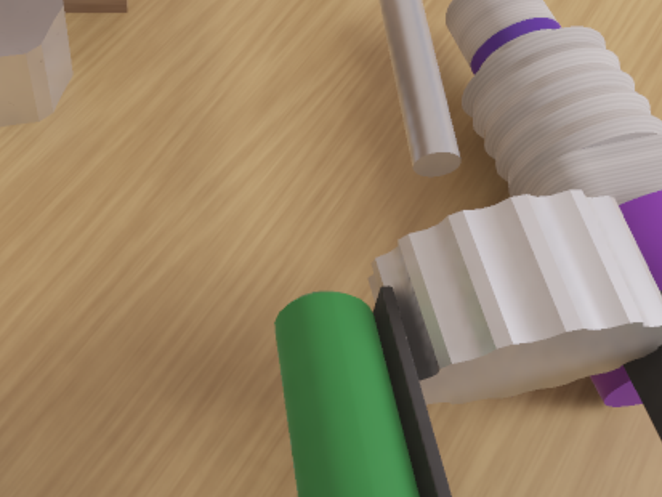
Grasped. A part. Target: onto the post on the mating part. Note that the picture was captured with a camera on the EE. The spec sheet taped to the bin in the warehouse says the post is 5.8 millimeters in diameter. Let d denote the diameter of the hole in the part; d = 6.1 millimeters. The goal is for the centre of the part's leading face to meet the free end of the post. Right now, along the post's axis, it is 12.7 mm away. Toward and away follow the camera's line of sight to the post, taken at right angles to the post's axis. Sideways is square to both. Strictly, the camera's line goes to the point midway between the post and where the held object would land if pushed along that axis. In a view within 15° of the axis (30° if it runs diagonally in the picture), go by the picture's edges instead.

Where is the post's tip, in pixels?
(436, 164)

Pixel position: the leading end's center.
(489, 248)

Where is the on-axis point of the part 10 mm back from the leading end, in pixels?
(521, 331)

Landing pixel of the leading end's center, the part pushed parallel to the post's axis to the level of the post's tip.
(466, 156)

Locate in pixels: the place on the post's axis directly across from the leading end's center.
(457, 255)

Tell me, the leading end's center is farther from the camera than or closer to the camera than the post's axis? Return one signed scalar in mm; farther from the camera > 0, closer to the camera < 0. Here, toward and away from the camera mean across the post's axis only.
-0.6

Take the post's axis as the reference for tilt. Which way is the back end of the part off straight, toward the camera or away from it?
Away from the camera, by 7.0°.

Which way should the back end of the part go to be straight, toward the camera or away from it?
Toward the camera, by 7.0°.

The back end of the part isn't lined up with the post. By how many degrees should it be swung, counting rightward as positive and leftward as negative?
-6.7°

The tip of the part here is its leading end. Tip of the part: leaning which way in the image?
Left

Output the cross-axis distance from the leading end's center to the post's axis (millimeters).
3.7
